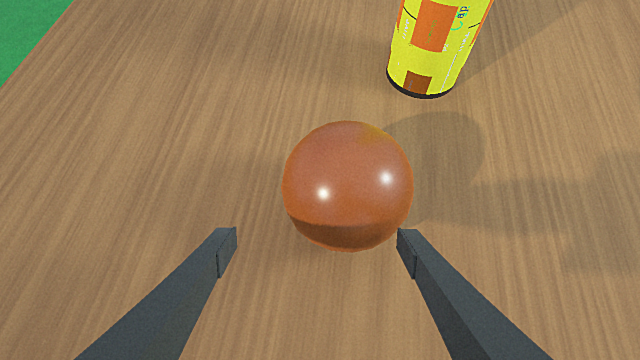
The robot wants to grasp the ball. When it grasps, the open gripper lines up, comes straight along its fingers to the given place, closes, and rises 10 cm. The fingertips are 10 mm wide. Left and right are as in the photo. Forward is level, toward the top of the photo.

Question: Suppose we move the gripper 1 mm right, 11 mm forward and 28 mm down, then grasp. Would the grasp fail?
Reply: Yes

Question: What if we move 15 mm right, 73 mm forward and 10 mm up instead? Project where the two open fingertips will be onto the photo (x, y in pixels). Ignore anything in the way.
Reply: [278, 97] and [413, 98]

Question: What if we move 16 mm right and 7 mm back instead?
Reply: [272, 251] and [435, 252]

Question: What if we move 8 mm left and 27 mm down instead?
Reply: [231, 256] and [370, 257]
